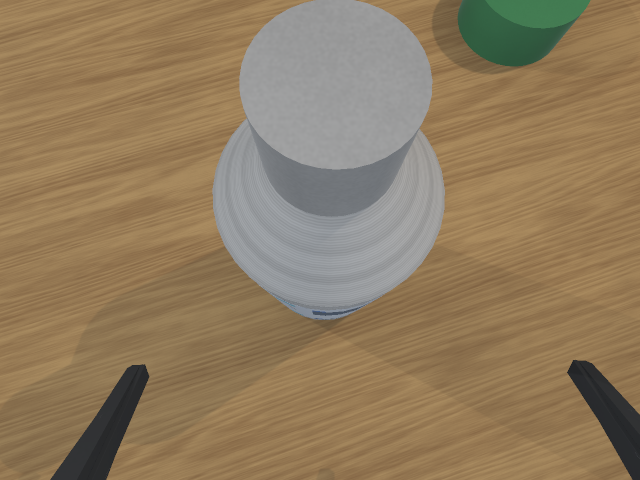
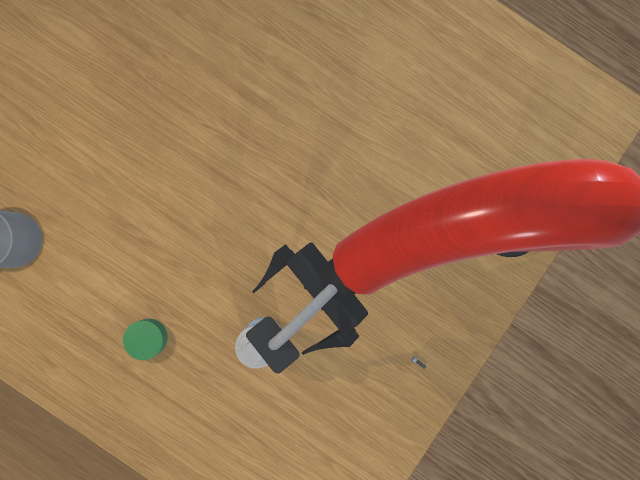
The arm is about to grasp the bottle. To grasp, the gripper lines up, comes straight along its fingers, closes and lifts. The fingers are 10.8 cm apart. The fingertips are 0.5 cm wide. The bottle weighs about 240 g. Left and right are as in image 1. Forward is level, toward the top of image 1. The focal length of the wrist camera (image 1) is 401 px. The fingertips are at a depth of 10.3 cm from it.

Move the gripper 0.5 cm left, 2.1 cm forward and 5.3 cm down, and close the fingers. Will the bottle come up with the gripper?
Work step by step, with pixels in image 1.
Open fingertips: [194, 301] and [467, 299]
Their height above the table: 4.5 cm
Way in: clear.
The fingers overlap it by 1.1 cm from their tips.
They meet a corner or a slope.
That's too steep for friction to hold.
Answer: No.

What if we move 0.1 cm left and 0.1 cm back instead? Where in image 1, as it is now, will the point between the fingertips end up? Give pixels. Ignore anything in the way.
[356, 373]

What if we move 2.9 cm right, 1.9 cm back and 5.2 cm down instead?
[424, 408]
